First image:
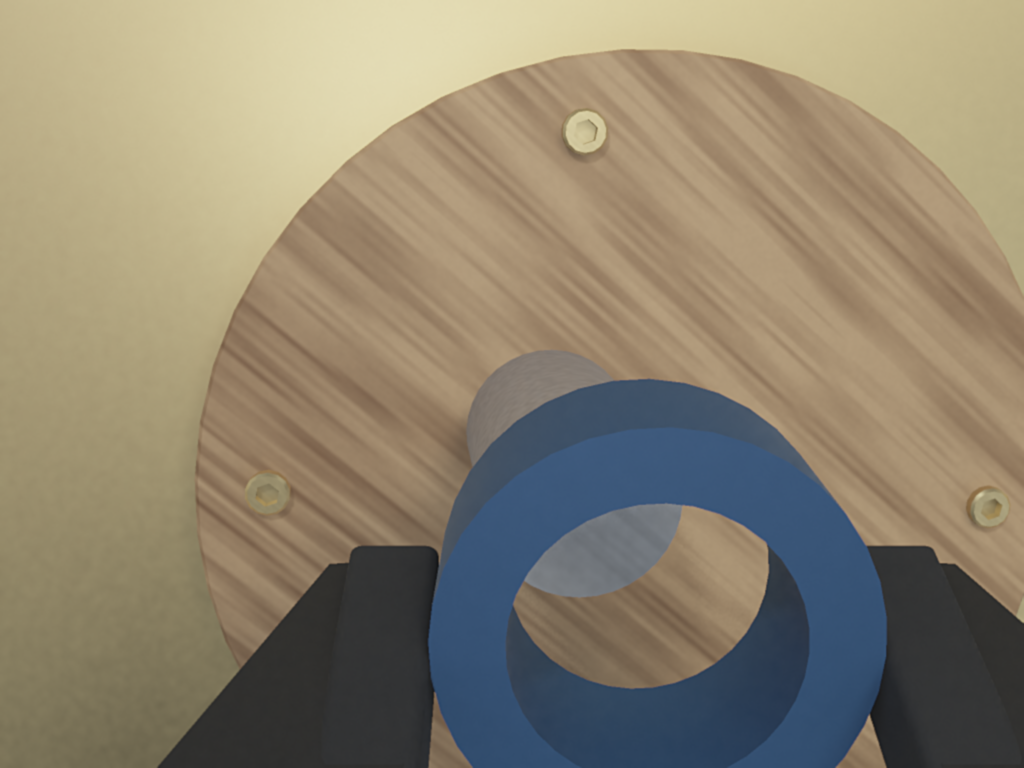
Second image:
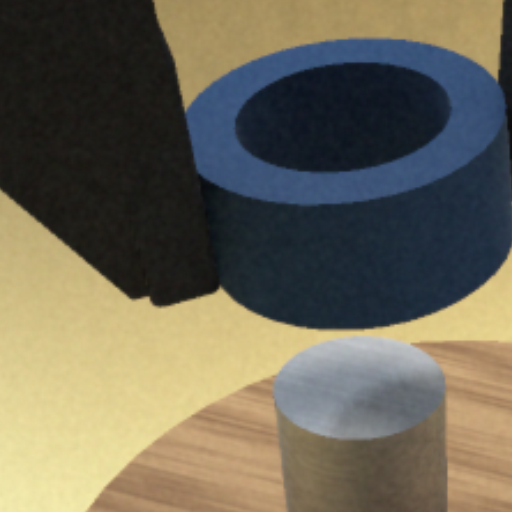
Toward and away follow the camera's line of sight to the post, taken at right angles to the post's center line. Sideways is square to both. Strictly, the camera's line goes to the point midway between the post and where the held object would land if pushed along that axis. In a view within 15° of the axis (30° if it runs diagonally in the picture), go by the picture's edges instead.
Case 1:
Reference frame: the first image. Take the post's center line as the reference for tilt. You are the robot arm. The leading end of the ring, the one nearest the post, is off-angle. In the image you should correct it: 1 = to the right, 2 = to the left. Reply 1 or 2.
2

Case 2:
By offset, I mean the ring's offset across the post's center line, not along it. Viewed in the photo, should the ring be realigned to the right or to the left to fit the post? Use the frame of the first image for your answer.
Left

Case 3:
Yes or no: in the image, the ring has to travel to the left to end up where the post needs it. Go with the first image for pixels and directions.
Yes
